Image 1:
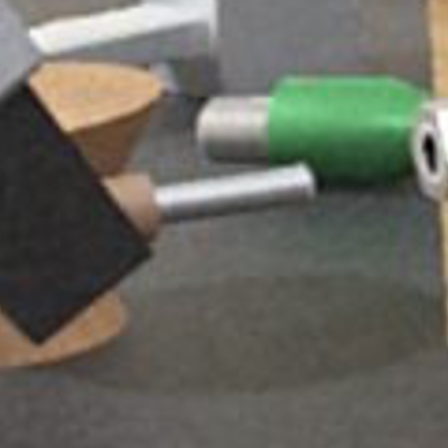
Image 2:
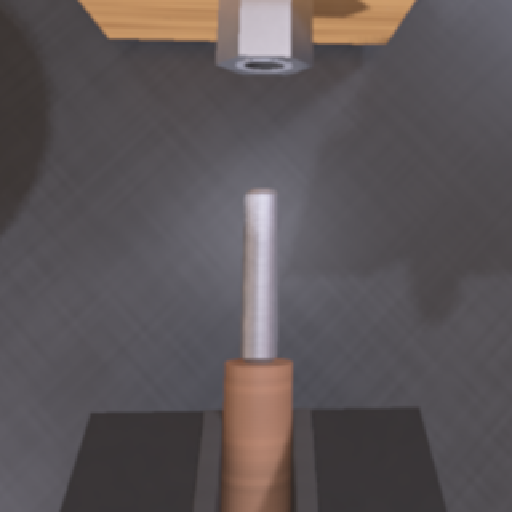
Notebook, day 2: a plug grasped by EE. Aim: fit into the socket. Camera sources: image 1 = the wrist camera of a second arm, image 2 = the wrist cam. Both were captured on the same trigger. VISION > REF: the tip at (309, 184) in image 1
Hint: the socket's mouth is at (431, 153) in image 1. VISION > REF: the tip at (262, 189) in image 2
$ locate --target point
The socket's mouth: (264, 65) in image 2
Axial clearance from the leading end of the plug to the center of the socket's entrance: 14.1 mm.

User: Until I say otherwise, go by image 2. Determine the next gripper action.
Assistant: Move the plug 1.1 mm to the near side. Then push it straight in.
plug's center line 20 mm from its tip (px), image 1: (130, 210)
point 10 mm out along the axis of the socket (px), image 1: (344, 168)
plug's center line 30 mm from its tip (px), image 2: (256, 489)
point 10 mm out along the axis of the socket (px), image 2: (262, 152)
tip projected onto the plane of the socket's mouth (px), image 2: (265, 67)
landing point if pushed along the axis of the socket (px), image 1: (432, 163)
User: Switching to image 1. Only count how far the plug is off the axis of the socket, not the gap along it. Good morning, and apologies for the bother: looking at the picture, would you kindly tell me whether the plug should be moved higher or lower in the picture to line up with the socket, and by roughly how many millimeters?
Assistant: Higher, by 1.1 mm
